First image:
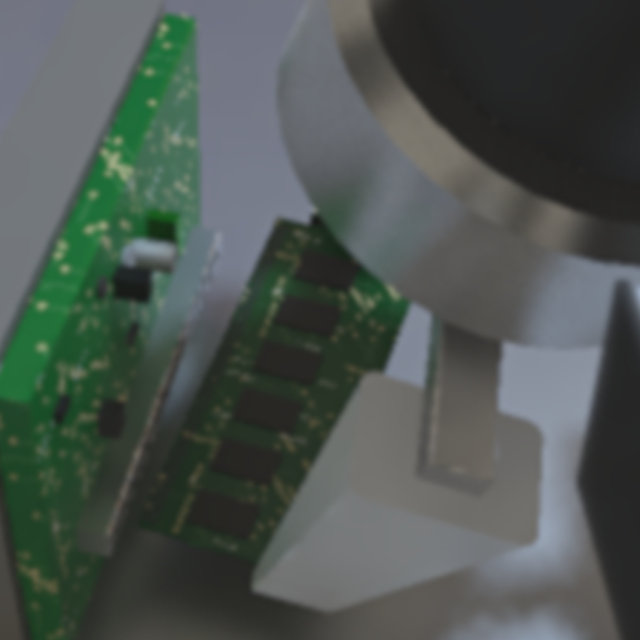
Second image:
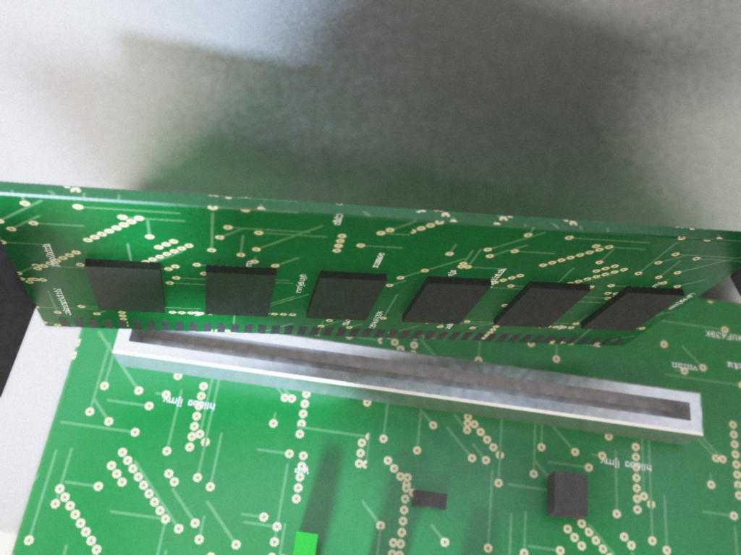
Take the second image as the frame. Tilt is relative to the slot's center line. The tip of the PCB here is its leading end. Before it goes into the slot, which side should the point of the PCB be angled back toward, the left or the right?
It should be angled back toward the right.
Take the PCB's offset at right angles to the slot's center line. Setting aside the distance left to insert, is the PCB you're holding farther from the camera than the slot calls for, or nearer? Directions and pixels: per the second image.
Farther
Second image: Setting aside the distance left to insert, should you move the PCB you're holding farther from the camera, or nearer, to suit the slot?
Nearer
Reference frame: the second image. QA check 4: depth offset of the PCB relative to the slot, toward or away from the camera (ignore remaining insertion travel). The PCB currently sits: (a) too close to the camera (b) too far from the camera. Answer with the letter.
b
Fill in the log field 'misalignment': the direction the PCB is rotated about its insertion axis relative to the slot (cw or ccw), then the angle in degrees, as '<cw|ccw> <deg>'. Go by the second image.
ccw 9.2
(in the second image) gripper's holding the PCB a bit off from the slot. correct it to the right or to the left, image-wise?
to the right
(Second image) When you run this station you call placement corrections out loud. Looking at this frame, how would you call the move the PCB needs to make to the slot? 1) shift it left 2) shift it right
2
